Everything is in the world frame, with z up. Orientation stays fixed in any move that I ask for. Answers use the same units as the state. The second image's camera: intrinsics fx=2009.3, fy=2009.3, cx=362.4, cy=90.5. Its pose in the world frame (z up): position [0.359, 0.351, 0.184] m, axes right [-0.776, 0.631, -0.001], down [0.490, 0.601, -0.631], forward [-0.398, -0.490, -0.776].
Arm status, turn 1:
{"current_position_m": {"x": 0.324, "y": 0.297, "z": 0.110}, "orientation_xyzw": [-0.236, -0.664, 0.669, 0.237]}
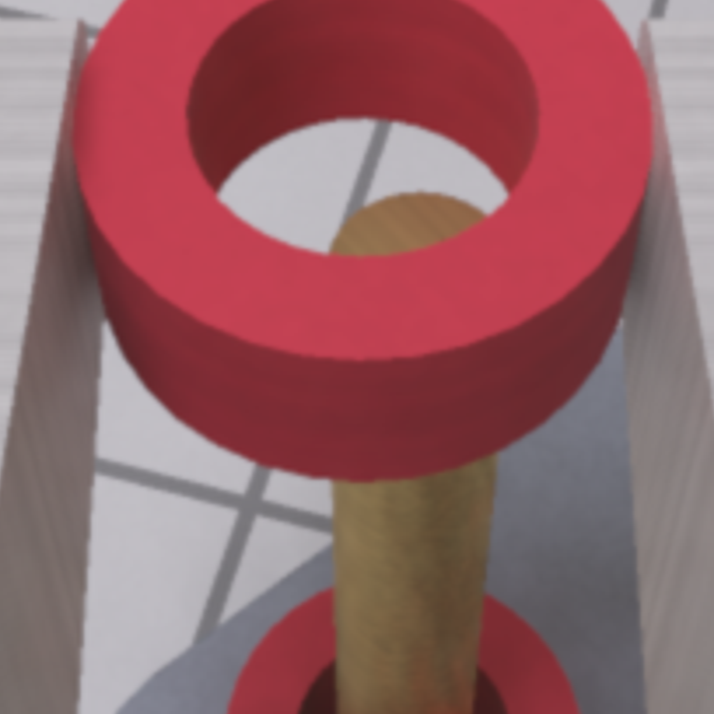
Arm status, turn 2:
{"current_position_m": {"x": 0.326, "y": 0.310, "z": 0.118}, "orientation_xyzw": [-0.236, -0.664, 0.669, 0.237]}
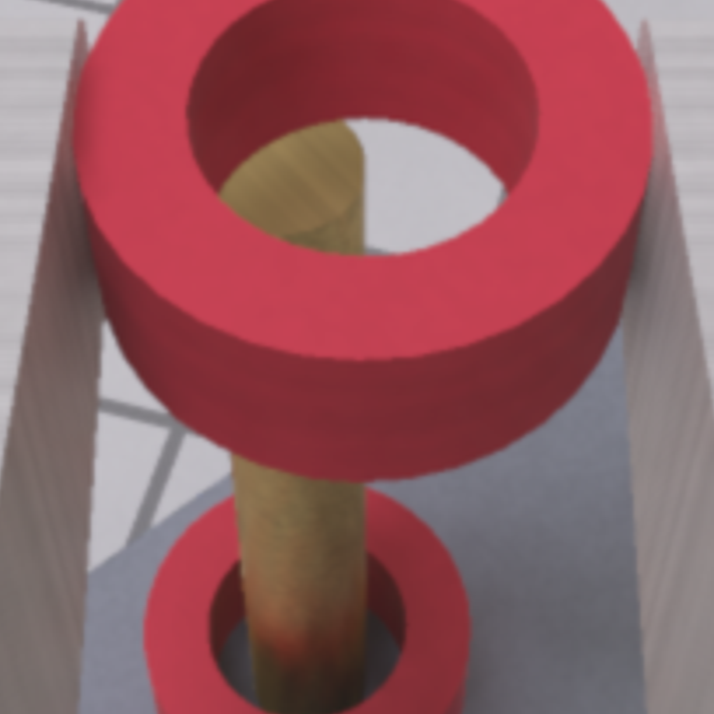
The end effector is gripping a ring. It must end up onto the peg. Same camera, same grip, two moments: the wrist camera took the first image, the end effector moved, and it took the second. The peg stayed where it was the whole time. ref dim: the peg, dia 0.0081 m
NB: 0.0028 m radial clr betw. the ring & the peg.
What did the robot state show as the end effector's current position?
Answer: {"x": 0.326, "y": 0.310, "z": 0.118}

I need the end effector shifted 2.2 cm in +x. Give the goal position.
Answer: {"x": 0.348, "y": 0.310, "z": 0.118}

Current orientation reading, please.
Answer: [-0.236, -0.664, 0.669, 0.237]
